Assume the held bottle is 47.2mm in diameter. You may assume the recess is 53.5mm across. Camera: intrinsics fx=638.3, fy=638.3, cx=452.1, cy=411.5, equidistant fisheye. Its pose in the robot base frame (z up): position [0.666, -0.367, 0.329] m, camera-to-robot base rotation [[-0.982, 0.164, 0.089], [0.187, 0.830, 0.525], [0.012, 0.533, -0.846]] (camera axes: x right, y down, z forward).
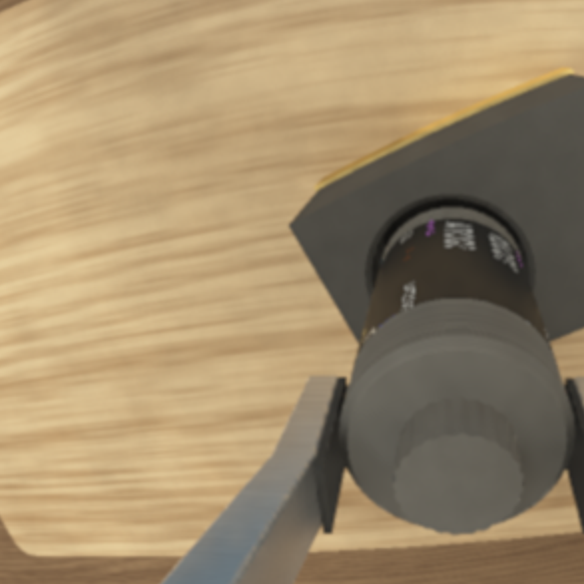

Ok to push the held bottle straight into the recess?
Yes. It's lined up and straight, so slide it straight in.
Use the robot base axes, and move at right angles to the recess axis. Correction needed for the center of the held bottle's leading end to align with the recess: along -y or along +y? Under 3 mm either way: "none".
none
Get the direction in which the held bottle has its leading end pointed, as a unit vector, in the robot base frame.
[0.00, 0.00, -1.00]
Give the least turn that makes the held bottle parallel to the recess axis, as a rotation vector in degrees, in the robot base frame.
[0, 0, 0]
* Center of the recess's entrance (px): [450, 277]
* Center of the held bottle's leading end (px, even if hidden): [451, 274]
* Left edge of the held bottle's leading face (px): [387, 277]
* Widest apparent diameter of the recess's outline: 159 px
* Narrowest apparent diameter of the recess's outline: 147 px
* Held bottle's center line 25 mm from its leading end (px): [452, 303]
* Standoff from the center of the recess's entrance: 1 mm
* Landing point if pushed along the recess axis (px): [451, 273]
